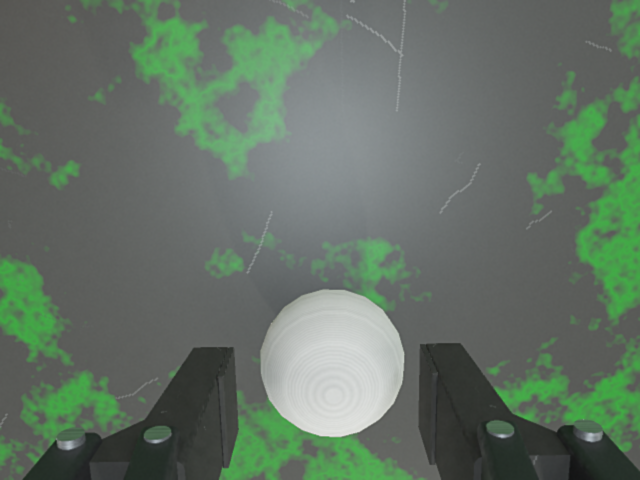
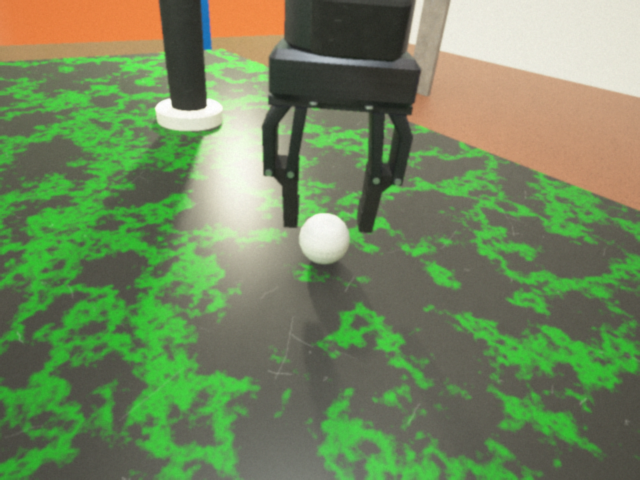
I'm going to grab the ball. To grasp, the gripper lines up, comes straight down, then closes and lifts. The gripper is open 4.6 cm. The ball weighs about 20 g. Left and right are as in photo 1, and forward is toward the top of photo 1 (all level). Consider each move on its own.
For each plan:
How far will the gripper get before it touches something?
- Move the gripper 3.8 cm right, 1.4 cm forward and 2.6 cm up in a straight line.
All the way
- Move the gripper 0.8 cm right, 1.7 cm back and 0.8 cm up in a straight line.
All the way
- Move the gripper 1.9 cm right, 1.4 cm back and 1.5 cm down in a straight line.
About 1.2 cm
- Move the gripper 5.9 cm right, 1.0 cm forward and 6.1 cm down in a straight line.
About 1.0 cm
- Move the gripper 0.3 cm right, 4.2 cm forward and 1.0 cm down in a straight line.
All the way
